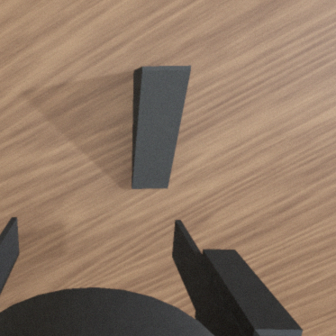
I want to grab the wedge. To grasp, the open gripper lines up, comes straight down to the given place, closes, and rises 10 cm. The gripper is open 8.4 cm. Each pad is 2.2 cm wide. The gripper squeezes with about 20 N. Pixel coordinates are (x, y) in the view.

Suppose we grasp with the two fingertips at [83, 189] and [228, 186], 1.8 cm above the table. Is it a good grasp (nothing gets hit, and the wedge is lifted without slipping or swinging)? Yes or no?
No
